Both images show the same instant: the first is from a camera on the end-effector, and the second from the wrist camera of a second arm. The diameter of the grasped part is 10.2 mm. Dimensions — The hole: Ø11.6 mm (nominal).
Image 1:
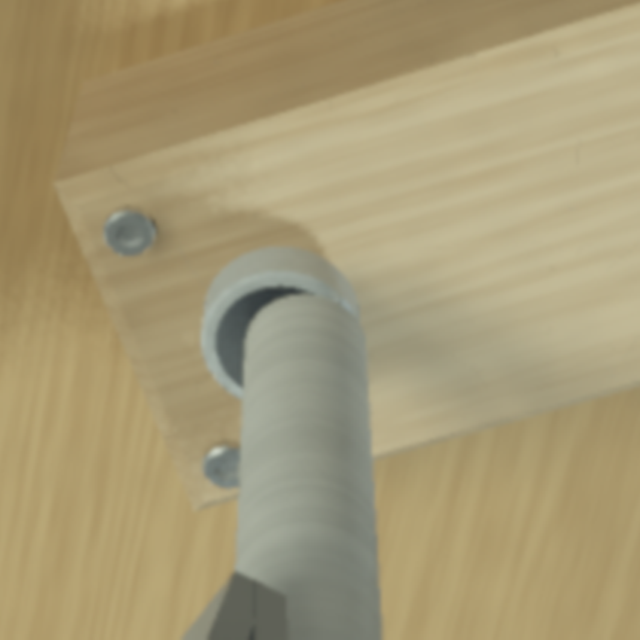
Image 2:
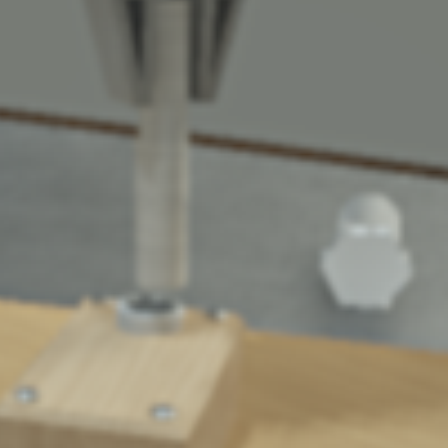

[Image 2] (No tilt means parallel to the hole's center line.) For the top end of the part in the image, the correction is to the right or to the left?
right
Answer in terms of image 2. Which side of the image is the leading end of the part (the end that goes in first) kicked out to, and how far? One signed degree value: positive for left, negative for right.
-2°
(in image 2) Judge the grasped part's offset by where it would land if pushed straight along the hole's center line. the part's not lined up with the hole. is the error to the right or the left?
to the right
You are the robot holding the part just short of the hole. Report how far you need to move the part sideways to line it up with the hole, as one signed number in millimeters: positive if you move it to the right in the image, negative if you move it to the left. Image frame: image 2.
-2 mm
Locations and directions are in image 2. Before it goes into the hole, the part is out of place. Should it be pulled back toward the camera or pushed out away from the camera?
Pushed out
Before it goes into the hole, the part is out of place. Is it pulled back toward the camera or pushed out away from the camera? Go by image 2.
Pulled back
